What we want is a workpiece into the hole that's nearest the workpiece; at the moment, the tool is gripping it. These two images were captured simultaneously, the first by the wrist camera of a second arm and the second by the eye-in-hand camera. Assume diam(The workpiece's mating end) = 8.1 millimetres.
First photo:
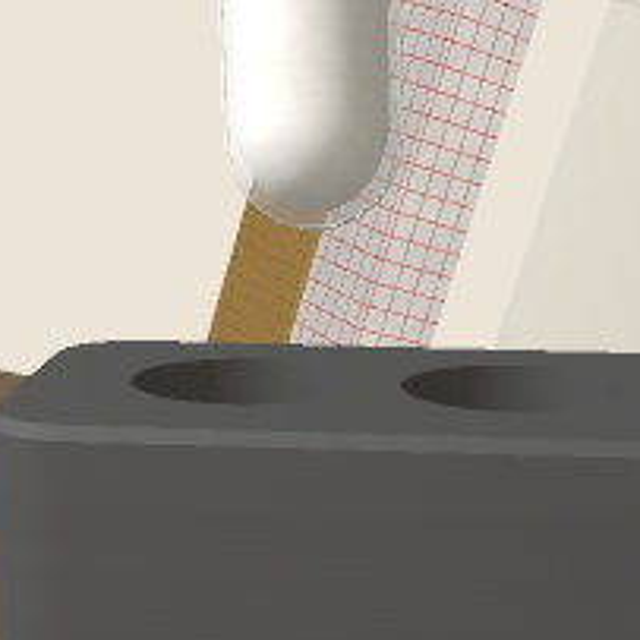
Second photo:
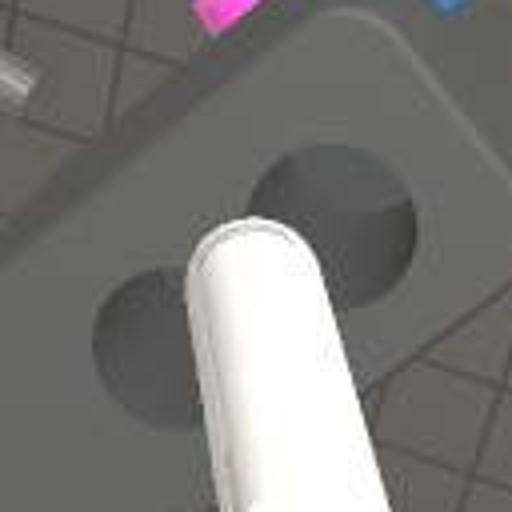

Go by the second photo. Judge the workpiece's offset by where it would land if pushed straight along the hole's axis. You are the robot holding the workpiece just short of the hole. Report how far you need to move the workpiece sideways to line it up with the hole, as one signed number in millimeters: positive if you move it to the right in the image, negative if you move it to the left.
+4 mm
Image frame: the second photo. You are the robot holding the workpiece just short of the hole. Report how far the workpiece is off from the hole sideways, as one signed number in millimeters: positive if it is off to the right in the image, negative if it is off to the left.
-4 mm
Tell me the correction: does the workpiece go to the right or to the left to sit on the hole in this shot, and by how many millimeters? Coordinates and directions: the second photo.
To the right, 4 millimeters
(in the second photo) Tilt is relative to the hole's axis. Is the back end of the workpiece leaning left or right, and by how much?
Right, 11°
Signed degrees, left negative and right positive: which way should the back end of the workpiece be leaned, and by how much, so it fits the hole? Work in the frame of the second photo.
-11°
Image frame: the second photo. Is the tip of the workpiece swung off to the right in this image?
No.
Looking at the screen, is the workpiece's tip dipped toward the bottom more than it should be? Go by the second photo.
No
